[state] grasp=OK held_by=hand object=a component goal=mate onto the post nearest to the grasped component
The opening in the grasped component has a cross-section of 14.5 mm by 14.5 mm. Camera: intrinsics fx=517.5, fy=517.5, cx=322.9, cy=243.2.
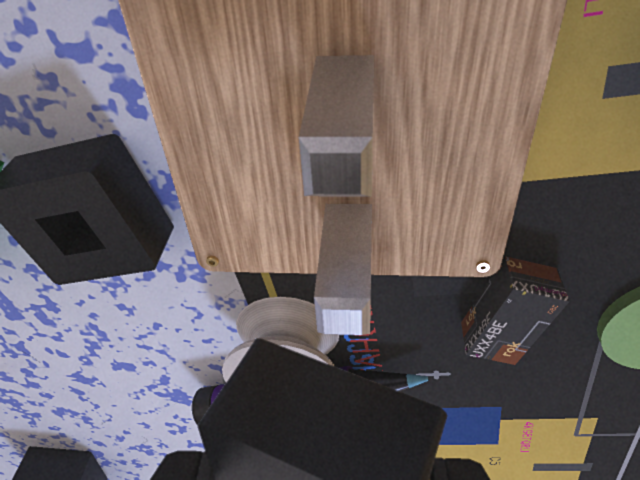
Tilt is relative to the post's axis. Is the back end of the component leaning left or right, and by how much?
Left, 20°
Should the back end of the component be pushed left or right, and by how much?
Right, 20°
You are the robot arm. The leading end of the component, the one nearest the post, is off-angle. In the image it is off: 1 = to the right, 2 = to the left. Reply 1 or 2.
1
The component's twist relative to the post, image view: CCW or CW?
CW
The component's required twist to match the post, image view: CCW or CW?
CCW
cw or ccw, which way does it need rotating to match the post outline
ccw
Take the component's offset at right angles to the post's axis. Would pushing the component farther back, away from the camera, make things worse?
No
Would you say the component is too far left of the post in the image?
No
